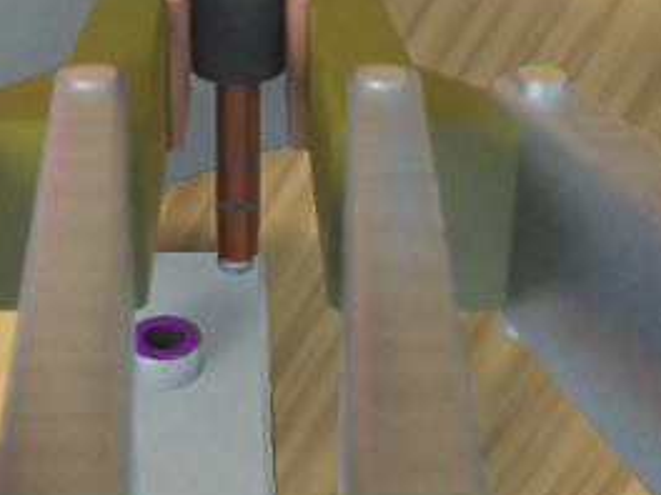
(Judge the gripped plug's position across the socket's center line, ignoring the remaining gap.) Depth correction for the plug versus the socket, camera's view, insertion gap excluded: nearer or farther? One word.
farther
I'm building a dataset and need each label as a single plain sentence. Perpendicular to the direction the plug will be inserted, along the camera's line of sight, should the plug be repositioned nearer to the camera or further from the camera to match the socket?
It should be repositioned further from the camera.
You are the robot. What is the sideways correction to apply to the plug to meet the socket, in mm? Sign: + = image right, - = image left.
-11.4 mm
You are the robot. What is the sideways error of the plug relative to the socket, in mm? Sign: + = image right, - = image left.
+11.4 mm
